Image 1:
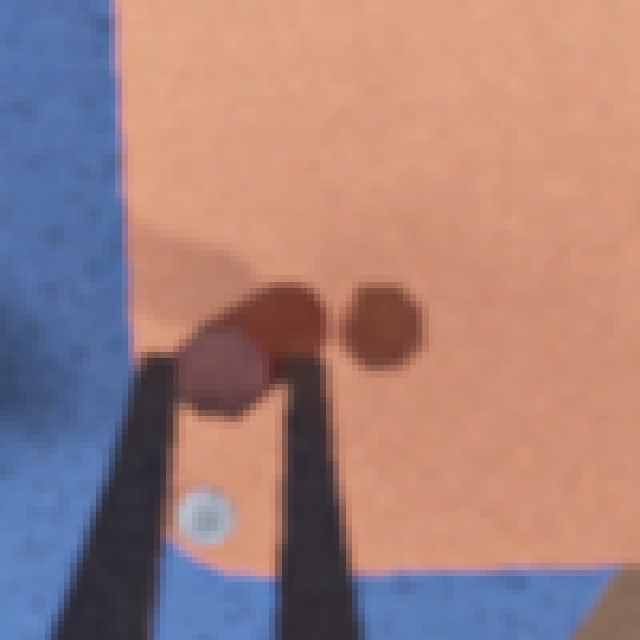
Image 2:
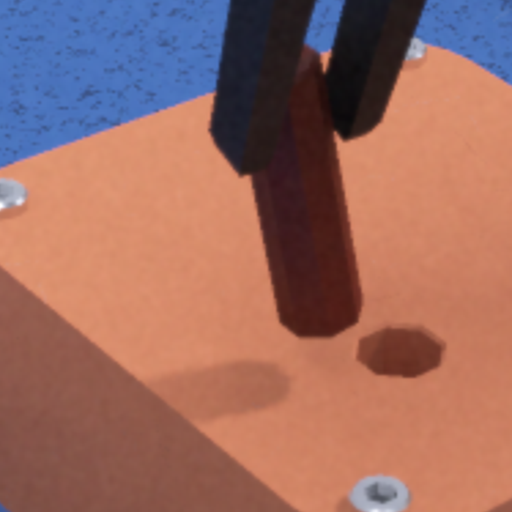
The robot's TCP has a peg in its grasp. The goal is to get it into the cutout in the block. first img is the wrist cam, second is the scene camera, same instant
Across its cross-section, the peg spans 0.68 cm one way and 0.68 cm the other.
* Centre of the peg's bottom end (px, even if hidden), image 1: [289, 323]
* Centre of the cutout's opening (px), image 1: [380, 328]
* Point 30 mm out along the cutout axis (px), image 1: [389, 408]
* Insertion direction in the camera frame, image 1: [-0.01, -0.24, 0.97]
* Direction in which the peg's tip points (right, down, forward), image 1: [0.17, -0.19, 0.97]
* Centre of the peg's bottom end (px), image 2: [322, 316]
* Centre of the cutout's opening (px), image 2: [399, 349]
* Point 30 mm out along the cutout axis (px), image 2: [416, 46]
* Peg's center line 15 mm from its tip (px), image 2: [295, 173]
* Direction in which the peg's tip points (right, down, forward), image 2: [0.10, 0.77, 0.63]
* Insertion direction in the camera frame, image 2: [-0.07, 0.82, 0.57]
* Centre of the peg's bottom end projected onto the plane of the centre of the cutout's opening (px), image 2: [320, 370]
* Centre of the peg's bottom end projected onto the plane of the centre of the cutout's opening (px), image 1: [290, 310]
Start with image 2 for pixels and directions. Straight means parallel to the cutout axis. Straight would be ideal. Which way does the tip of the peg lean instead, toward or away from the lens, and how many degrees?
Away from the lens, 4.3°
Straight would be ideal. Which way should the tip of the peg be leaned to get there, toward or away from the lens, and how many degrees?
Toward the lens, 4.3°
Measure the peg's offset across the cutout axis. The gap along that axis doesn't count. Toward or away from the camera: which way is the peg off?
Toward the camera
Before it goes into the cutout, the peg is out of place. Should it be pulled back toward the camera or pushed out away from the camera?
Pushed out
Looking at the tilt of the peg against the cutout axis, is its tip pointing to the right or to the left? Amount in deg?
9.8 degrees right
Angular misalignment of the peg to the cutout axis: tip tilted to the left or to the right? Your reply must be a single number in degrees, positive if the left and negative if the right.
-9.8
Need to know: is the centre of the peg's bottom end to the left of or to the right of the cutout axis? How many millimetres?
6.7 mm left
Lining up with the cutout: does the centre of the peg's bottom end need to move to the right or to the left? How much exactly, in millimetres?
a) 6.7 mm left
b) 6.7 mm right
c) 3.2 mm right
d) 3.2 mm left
b
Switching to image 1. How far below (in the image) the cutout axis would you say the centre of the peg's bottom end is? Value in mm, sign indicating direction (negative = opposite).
-1.5
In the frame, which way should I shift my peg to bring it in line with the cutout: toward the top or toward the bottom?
bottom
